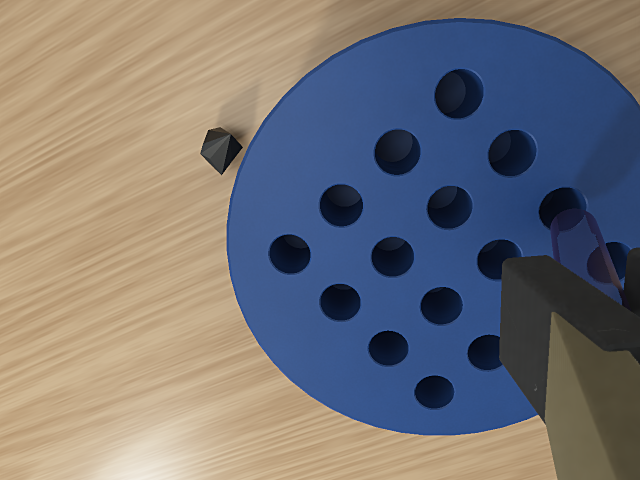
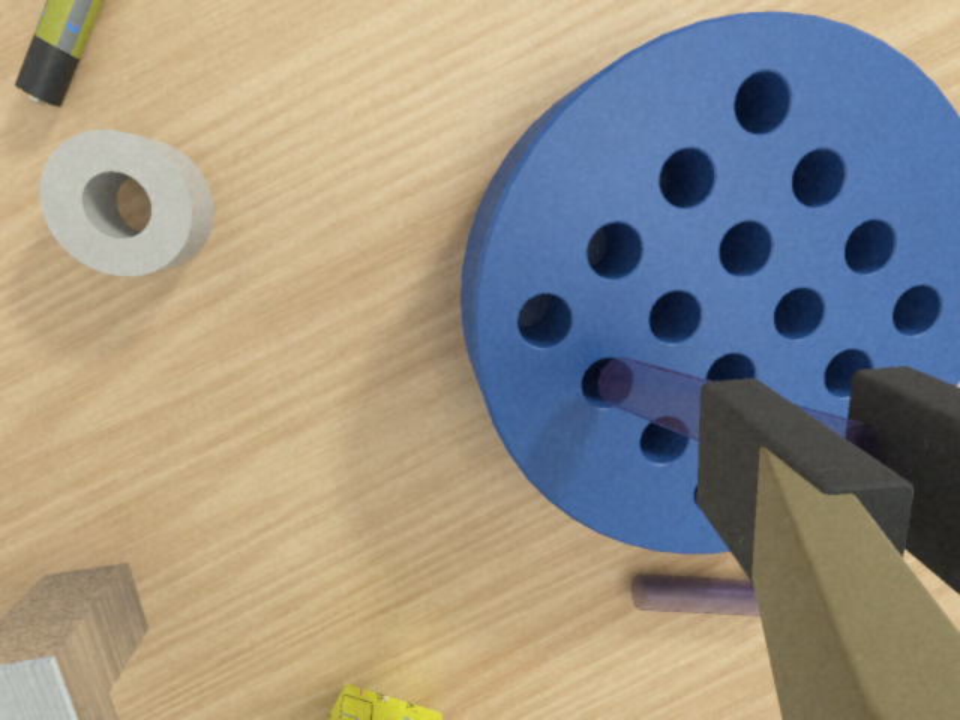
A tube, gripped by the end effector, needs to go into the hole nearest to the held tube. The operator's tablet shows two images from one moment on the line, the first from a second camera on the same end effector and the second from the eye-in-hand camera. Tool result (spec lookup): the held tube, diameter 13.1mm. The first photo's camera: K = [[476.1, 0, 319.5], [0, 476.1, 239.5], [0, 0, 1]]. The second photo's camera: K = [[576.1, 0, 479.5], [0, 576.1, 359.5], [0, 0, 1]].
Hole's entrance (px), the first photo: [563, 209]
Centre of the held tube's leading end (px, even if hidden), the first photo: [573, 227]
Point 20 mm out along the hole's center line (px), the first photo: [590, 227]
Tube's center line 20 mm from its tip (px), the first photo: [579, 251]
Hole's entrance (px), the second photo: [607, 383]
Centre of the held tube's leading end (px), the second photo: [617, 380]
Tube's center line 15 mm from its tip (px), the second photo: [656, 394]
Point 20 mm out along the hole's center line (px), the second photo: [634, 408]
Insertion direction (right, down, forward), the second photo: [-0.11, -0.26, 0.96]
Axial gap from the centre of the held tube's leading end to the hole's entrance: 8.5 mm
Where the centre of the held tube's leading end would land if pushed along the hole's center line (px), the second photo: [606, 371]
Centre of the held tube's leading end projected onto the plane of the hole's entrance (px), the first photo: [562, 220]
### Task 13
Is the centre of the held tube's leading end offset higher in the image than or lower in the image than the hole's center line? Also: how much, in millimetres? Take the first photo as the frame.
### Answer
Lower, 3.5 mm
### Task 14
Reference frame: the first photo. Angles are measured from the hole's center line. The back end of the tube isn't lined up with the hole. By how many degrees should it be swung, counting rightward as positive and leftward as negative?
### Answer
+17°
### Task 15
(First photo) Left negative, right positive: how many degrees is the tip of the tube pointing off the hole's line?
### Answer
17°
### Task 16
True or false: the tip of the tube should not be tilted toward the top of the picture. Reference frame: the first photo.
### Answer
True
